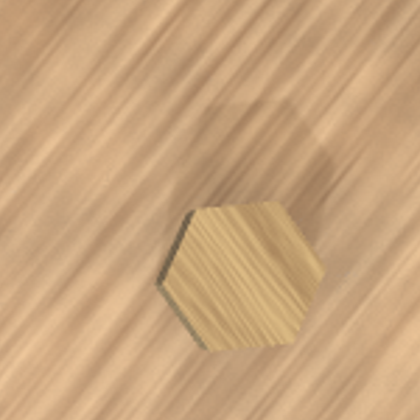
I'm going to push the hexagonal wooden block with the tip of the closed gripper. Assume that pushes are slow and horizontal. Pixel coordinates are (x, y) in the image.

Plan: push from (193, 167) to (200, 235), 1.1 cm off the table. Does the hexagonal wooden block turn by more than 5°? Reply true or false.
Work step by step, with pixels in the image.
In the image, it goes mostly down.
The center of mass is at (238, 276).
The push's line passes left of the center of mass.
Pushing down, left of the center of mass, turns it counterclockwise.
Answer: true
